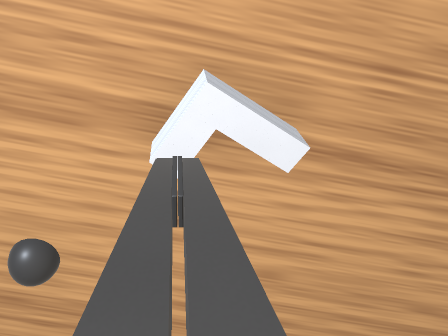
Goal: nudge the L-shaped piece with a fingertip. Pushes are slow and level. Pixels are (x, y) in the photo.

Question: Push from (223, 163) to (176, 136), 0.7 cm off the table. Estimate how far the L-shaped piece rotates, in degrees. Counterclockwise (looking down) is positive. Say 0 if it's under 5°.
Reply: -26
